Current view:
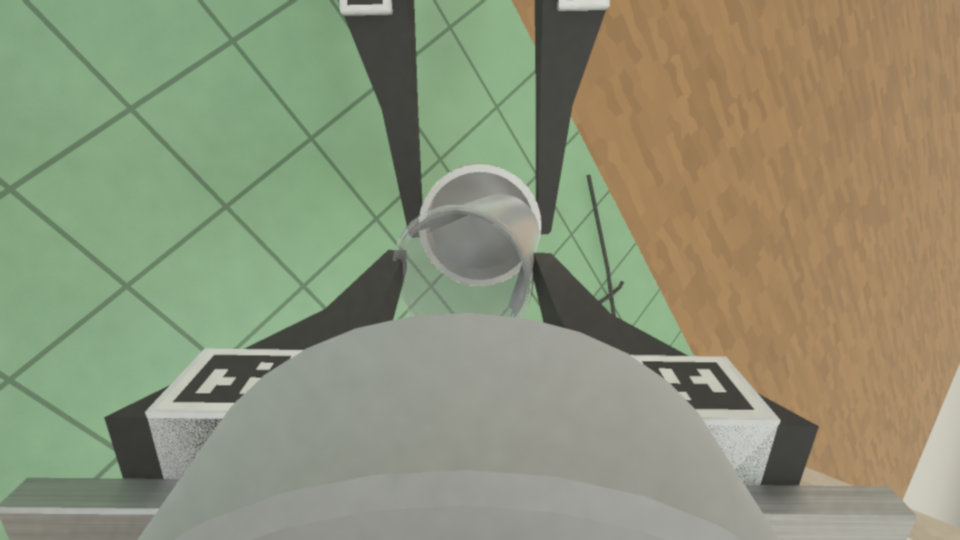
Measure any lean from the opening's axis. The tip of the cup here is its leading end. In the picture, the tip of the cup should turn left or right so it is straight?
left
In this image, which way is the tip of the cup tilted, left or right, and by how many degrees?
Right, 17 degrees
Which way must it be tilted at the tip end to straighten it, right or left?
left
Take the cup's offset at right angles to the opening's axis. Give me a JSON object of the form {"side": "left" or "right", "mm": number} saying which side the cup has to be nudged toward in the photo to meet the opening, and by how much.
{"side": "left", "mm": 8}
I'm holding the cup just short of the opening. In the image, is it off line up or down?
down
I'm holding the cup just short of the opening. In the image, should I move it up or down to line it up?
up
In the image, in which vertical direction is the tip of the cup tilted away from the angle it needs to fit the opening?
Up
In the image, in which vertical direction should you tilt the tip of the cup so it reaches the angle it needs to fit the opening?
Down
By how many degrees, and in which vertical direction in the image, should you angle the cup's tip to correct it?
8° down
